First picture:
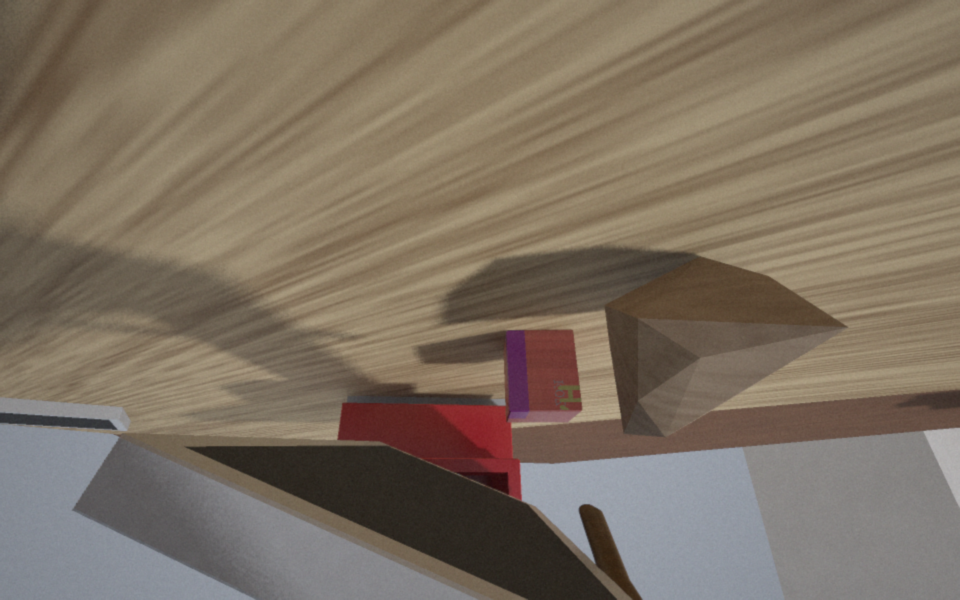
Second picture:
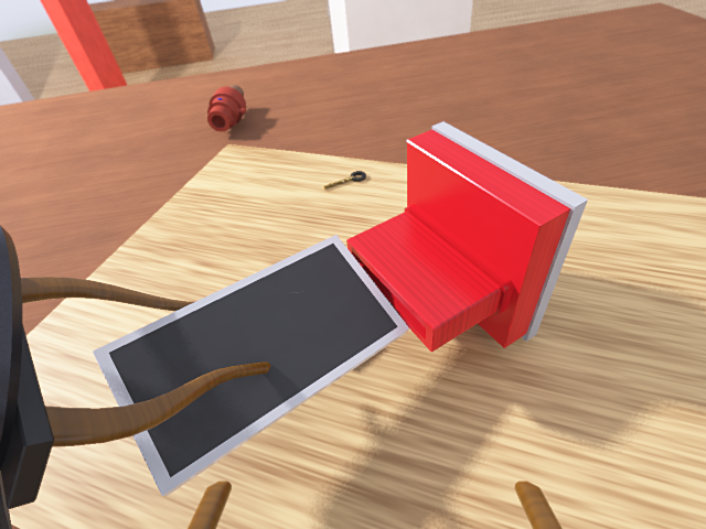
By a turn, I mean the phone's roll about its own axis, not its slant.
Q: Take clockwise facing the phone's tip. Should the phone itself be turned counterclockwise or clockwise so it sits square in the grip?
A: Clockwise
